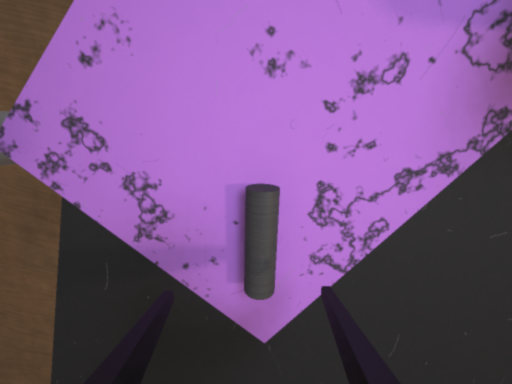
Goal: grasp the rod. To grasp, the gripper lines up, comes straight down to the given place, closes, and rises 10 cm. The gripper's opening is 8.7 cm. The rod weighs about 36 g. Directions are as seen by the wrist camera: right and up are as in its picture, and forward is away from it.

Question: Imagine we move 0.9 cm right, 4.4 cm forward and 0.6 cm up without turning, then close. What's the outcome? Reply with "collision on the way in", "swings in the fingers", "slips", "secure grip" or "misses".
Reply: secure grip

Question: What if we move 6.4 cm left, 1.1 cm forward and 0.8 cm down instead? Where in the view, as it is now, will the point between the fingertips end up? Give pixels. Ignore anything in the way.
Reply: (147, 296)
